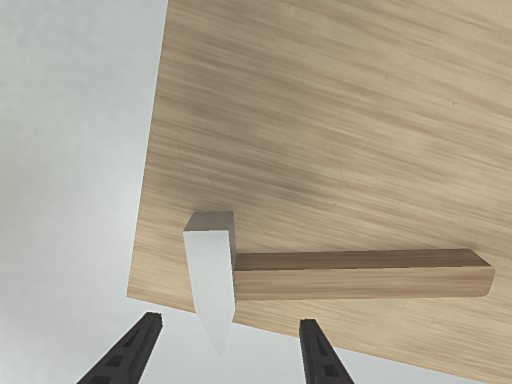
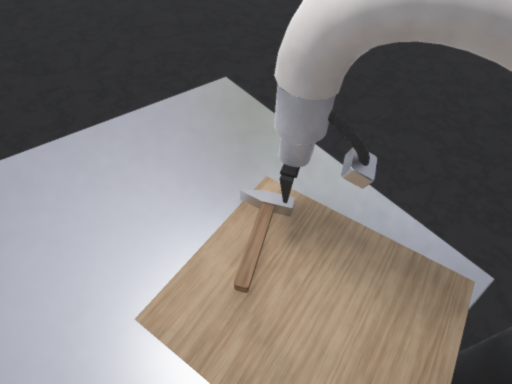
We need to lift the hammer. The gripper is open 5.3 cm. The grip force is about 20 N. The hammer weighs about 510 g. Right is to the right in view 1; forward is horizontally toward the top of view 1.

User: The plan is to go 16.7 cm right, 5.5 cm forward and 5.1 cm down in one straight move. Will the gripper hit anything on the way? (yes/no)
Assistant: no
